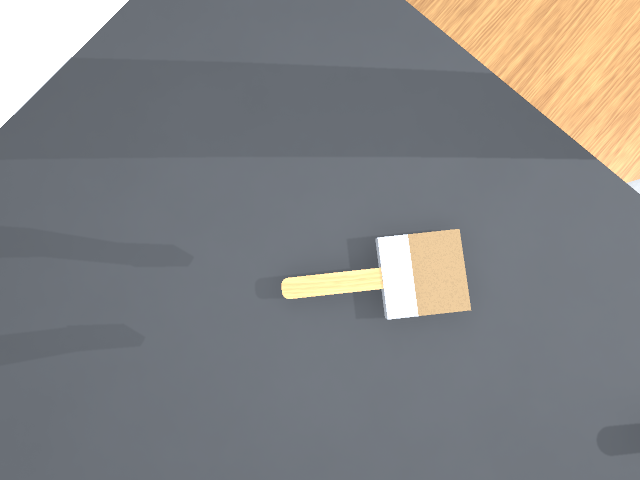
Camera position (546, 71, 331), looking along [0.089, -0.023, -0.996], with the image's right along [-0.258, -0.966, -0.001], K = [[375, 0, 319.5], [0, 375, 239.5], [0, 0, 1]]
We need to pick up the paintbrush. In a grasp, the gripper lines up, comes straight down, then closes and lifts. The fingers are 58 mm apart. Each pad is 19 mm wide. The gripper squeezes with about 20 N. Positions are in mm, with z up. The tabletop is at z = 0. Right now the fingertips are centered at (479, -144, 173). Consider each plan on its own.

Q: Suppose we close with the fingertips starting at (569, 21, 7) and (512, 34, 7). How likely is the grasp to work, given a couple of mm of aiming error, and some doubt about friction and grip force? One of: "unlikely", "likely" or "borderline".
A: borderline

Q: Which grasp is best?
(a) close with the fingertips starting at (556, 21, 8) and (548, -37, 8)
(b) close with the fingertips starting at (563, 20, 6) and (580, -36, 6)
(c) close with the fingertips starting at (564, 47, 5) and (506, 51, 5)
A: (c)

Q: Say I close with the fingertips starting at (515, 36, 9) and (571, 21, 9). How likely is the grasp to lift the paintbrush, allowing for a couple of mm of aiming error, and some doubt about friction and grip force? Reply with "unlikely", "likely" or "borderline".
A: likely

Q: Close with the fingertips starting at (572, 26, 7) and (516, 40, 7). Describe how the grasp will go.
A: It's held firmly, and lifts cleanly.
